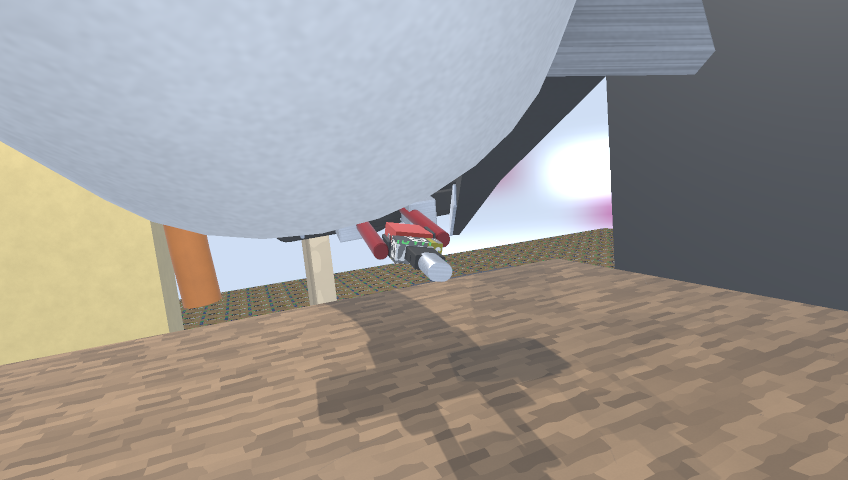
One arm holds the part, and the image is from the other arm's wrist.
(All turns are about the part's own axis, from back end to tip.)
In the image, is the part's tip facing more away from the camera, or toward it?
toward
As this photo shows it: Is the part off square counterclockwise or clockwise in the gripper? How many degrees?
15° clockwise
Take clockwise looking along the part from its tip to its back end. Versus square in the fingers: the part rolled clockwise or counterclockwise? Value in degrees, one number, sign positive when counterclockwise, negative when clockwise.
-15
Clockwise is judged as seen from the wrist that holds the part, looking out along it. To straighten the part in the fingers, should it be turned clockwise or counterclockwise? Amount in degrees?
15° clockwise
